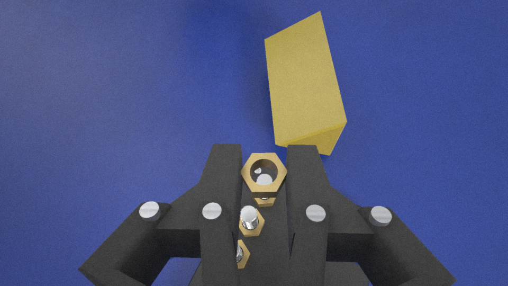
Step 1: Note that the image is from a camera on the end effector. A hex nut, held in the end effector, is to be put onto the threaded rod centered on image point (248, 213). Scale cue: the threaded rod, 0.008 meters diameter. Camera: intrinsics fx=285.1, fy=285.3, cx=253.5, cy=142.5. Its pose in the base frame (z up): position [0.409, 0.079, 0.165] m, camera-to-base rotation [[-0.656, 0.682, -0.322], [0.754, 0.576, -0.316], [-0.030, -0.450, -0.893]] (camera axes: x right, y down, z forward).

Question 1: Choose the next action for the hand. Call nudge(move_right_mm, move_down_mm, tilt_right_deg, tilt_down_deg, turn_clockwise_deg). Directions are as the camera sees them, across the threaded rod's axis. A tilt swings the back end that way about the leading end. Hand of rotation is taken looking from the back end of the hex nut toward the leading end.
nudge(-7.1, 1.6, 1, 1, 0)

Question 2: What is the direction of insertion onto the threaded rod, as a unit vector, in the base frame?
[0.00, 0.00, -1.00]

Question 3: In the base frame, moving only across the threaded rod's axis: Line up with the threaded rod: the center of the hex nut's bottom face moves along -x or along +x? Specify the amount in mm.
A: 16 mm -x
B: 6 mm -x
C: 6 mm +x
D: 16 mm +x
C

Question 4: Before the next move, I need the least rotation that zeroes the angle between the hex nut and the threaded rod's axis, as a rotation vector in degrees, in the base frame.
[-1, 0, 0]

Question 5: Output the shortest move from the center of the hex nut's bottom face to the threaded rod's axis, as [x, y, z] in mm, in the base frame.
[5.9, -4.3, 0.0]
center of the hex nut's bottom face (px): [264, 179]
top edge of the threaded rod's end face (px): [248, 205]
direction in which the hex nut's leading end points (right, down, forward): [0.05, 0.46, 0.89]
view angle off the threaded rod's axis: 13 degrees
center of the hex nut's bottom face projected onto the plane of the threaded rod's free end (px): [264, 209]
